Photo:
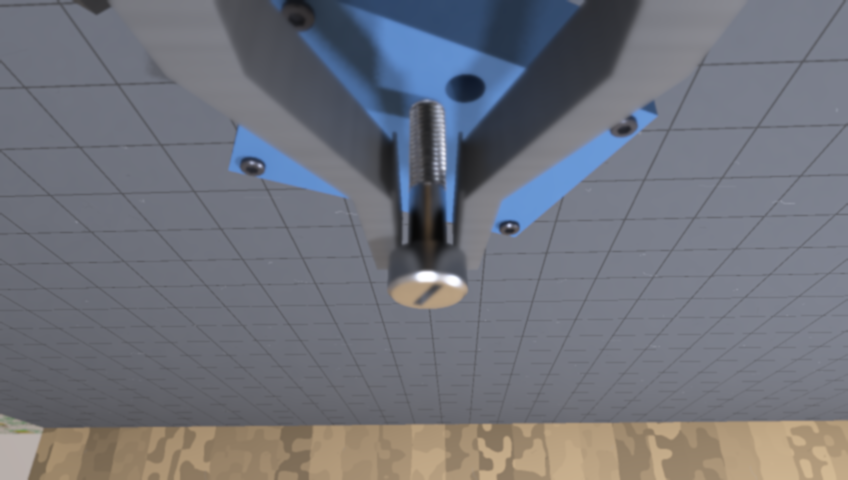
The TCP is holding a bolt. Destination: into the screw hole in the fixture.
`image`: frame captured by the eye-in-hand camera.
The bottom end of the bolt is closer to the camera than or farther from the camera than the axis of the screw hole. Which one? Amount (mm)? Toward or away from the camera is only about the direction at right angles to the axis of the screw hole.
6 mm farther

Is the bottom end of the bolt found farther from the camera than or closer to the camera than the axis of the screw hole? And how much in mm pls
6 mm farther

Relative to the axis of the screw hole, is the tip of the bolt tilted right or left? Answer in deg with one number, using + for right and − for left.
0
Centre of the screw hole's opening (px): (465, 88)
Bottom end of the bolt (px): (427, 110)
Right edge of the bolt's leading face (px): (444, 110)
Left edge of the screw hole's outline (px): (445, 89)
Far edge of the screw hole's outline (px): (465, 102)
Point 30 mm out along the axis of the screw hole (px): (470, 205)
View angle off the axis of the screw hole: 46 degrees
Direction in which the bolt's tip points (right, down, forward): [0.00, -0.87, 0.48]

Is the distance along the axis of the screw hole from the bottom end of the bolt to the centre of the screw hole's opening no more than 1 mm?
Yes
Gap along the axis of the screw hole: 0 mm
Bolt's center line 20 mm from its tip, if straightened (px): (427, 183)
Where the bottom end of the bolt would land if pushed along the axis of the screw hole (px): (427, 110)
